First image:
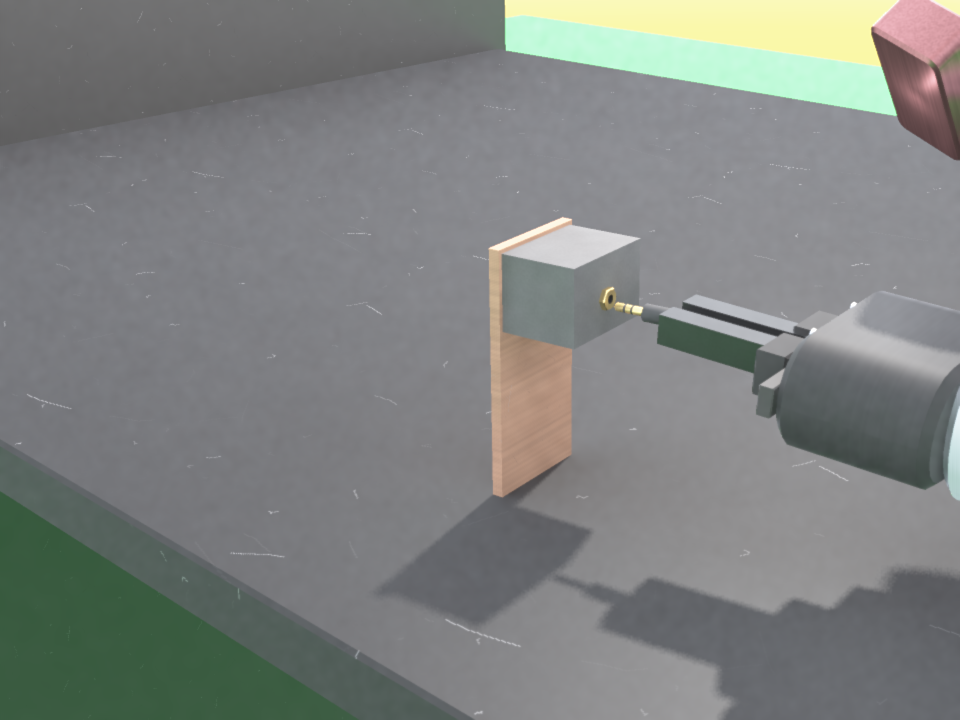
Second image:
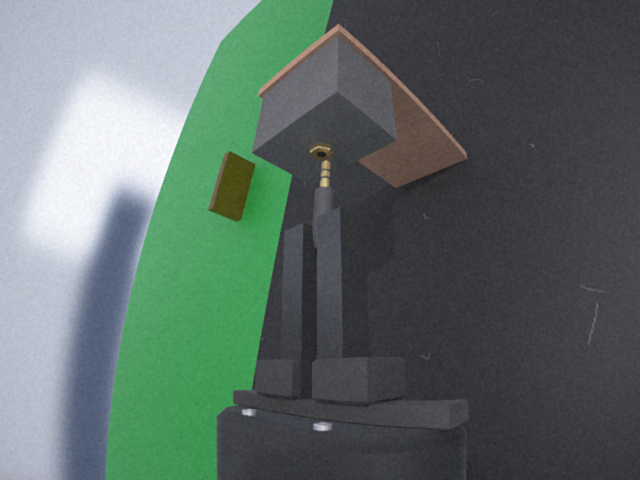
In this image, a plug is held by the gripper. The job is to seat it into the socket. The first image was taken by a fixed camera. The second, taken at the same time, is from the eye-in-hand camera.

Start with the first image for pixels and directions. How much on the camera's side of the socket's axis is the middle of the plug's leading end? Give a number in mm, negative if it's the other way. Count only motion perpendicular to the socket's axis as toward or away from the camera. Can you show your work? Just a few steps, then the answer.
The first image: leading end at (616,306), socket at (610,299)
The second image: leading end at (326,162), socket at (321,154)
Let g be the gap along the axis, d the offset away from the first image's camera, and s the offset downward in the first image
s ≈ 2.4 mm
In the first image it looks 2.9 mm out along the axis: 0.86 g + 0.51 d = 2.9
In the second image it looks 2.0 mm across the axis (right is positive): 0.91 d + 0.42 s = 2.0
Solving: g = 2.7 mm, d = 1.1 mm
Answer: -1.1
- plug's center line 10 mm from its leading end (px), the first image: (637,310)
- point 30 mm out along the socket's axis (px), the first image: (674,313)
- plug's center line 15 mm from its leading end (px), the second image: (324,194)
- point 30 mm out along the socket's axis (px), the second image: (317,220)
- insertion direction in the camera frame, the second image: [0.05, -0.91, 0.40]
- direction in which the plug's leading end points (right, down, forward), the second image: [0.05, -0.91, 0.42]
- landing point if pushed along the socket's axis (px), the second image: (326,157)
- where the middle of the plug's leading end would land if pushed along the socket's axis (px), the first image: (610,305)
